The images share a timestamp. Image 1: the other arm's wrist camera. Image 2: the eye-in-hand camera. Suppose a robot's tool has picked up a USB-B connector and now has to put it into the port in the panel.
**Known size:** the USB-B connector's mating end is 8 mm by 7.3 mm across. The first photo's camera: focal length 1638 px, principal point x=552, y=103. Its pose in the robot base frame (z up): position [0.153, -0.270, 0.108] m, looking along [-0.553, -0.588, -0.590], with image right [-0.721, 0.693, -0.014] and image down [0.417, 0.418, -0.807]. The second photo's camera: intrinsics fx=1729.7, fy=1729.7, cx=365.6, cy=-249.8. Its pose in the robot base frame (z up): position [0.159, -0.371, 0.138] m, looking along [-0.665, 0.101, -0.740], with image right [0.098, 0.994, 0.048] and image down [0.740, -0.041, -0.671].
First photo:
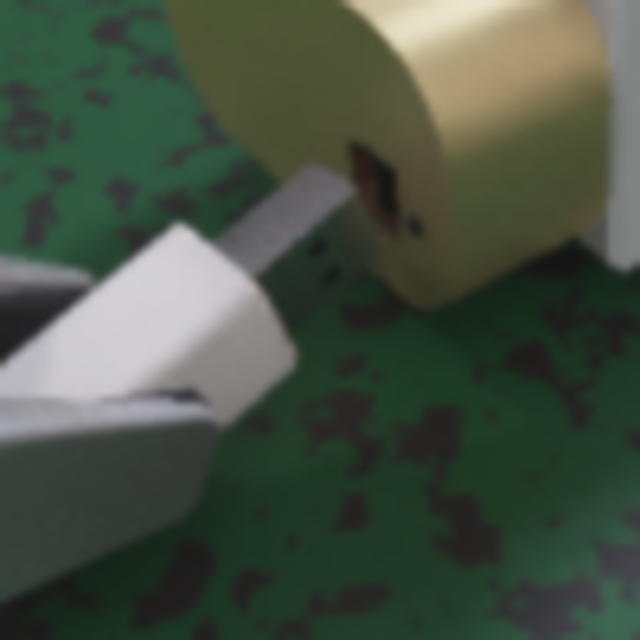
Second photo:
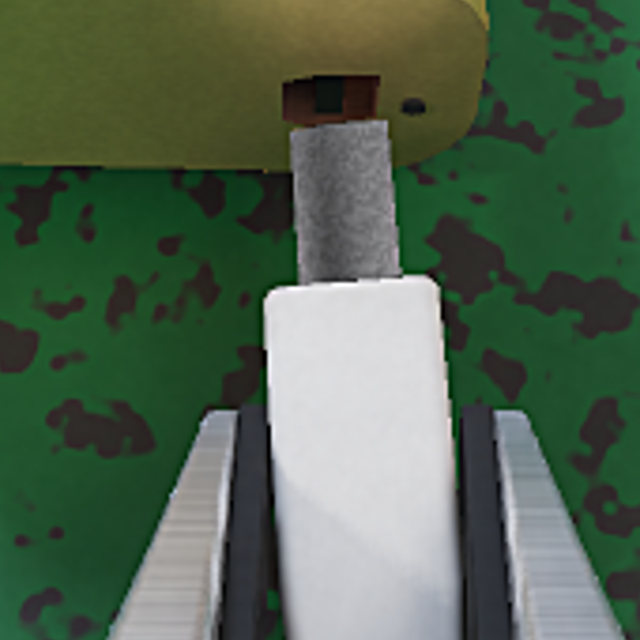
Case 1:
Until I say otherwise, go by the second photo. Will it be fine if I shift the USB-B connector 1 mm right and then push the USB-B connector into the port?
No. That move goes the wrong way. Swing the USB-B connector's tail end 5° left and 14° toward the camera, pivoting on its tip. Twist it 3° clockwise, as seen from its tail end. Shift the USB-B connector 1 mm left. Then guide it straight in.
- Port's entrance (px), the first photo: x=374, y=186
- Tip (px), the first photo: x=348, y=201
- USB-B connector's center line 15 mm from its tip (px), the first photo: x=211, y=316
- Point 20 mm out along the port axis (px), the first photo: x=166, y=285
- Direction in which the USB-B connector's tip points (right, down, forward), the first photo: [0.70, -0.60, 0.39]
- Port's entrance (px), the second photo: x=329, y=102
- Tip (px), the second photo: x=338, y=134
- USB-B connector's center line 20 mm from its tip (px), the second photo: x=358, y=409
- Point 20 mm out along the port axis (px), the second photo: x=325, y=351
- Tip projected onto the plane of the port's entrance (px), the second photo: x=338, y=100
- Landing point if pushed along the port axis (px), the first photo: x=378, y=187
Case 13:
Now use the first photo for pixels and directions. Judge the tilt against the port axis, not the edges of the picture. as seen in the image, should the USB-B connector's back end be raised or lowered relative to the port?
it should be raised.
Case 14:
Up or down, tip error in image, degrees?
Up 14°
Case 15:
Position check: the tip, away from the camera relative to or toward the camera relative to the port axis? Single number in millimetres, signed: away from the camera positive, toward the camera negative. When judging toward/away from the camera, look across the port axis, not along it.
-1
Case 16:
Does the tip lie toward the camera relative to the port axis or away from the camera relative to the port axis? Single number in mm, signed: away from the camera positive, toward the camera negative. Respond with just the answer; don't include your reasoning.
-1
